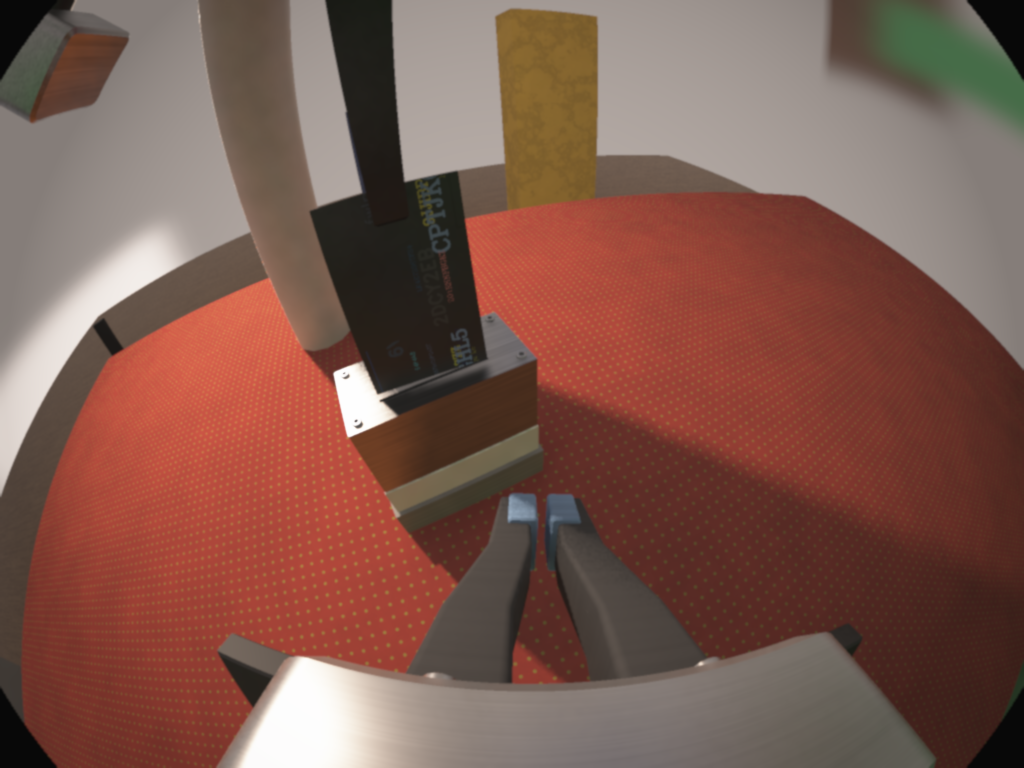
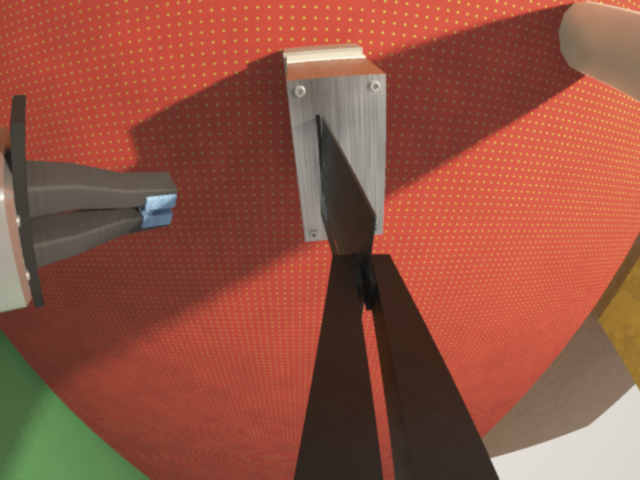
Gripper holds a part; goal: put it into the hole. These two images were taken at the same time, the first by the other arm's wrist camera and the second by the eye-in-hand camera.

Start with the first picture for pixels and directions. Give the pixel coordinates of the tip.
[432, 375]
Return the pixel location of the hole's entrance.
[434, 379]
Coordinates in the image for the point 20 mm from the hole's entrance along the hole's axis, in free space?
[425, 346]
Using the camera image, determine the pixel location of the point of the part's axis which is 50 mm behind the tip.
[404, 277]
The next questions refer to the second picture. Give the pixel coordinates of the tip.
[322, 167]
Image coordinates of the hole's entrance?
[321, 166]
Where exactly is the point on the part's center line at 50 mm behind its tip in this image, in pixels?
[342, 223]
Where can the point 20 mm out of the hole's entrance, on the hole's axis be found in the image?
[325, 185]
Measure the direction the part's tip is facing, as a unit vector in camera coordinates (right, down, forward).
[-0.13, -0.60, 0.79]
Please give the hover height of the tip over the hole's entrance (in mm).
2.3 mm
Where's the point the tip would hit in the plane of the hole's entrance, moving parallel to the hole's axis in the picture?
[321, 165]
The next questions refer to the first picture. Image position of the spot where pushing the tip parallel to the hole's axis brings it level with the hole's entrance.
[433, 379]
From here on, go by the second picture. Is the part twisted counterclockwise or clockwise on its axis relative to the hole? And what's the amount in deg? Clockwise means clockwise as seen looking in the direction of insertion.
clockwise, 5°
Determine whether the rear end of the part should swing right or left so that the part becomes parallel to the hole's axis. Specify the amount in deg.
left, 5°
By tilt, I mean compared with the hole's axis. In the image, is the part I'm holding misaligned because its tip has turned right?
No
